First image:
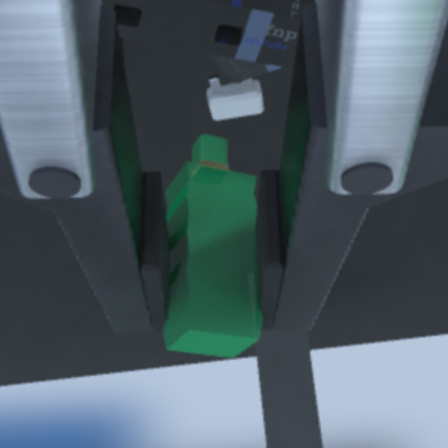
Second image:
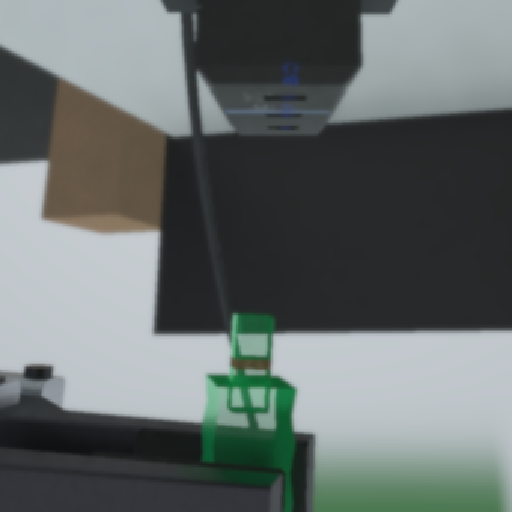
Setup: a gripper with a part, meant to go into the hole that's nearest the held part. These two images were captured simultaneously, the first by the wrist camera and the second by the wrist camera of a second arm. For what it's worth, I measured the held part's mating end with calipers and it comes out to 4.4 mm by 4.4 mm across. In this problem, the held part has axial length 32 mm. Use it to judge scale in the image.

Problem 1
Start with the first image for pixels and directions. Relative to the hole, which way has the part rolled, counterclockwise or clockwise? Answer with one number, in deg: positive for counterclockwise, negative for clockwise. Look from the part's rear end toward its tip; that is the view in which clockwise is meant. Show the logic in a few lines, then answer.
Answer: Across its tip, its midline runs from [196, 140] to [223, 146]
Matched to the hole, that would run from [195, 142] to [224, 145]
So it's rolled about 12° clockwise
So: -12
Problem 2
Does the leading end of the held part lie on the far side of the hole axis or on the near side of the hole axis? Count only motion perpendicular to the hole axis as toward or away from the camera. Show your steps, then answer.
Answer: The first image: tip at [209, 143], hole at [229, 35]
The second image: tip at [253, 315], hole at [283, 115]
Let g be the gap along the axis, d the offset away from the first image's camera, and s the offset to the right in the first image
s ≈ -1.8 mm
In the first image it looks 15.8 mm out along the axis: 0.77 g + 0.64 d + 0.01 s = 15.8
In the second image it looks -3.6 mm across the axis (right is positive): 0.99 d - 0.15 s = -3.6
Solving: g = 23.8 mm, d = -3.9 mm
So: Near side
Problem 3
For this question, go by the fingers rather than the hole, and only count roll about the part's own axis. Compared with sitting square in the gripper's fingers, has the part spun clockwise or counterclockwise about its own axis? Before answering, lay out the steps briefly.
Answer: Across its tip, its midline runs from [196, 140] to [223, 146]
Square in the fingers, that would run from [194, 143] to [224, 143]
So it's rolled about 23° clockwise
So: Clockwise
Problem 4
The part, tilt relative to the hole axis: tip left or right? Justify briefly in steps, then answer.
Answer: Tip at [209, 143]
30 mm back along its center line: [212, 330]
If it were straight, that would be at [194, 331]
The difference has a component of 17.0 px right
At about 7.36 px/mm, that's 17.0 / 7.36 = 2.3 mm
Its rear end leans asin(2.3 / 30) = 4° that way, so its tip points left
So: Left
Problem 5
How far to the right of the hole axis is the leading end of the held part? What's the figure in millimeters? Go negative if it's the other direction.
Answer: -1.8
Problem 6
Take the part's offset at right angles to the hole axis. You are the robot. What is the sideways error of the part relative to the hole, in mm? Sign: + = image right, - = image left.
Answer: -1.8 mm
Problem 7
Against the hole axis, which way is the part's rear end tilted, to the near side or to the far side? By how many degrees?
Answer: Near side, 2°
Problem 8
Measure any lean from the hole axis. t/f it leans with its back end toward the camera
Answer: true
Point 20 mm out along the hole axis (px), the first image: [222, 137]
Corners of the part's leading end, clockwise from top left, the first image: [201, 132], [229, 139], [217, 154], [190, 148]
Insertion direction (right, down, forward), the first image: [0.07, -0.93, 0.37]
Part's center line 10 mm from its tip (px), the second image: [247, 408]
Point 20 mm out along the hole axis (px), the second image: [283, 284]
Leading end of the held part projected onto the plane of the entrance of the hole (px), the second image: [256, 117]
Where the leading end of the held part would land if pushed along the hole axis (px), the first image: [219, 18]
